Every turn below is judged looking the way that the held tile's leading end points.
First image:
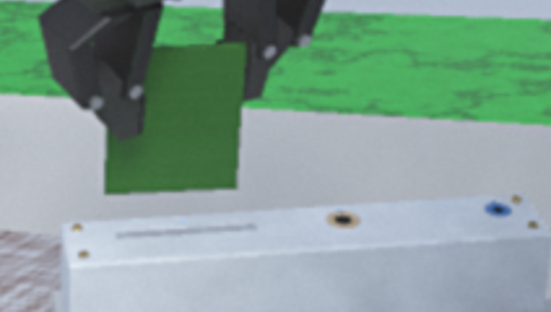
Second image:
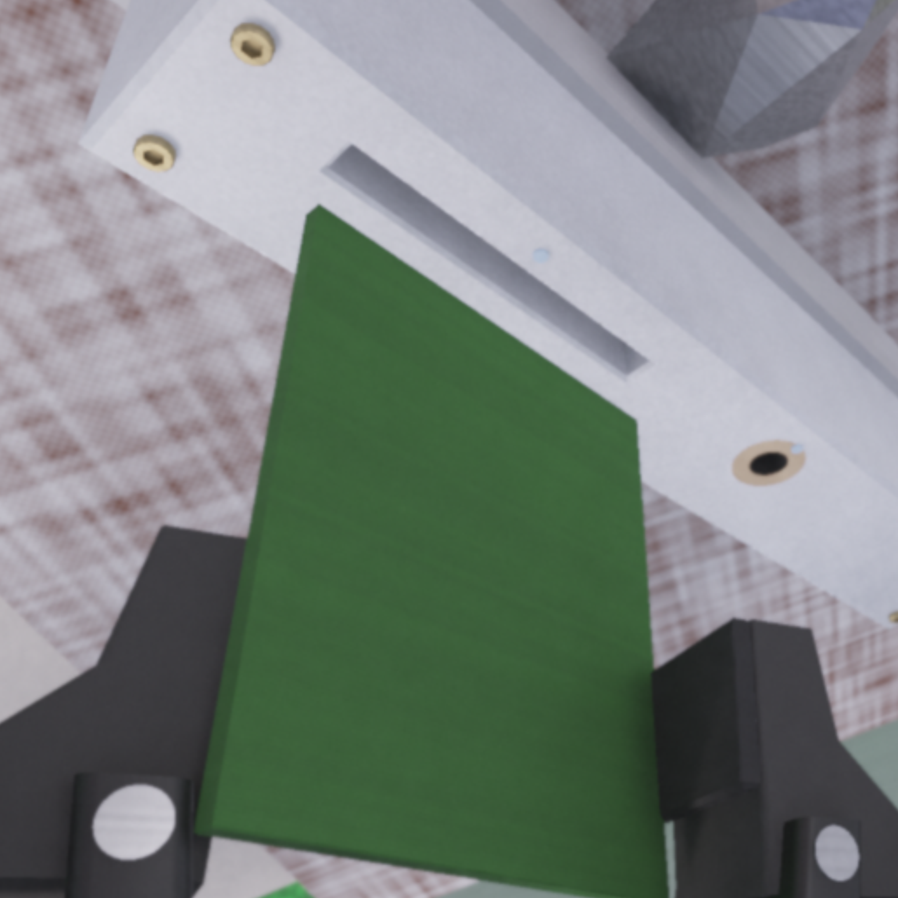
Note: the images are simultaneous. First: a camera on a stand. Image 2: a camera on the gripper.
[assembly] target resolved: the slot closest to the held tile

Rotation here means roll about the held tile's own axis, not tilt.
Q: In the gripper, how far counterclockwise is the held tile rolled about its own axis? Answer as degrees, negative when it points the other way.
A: -25
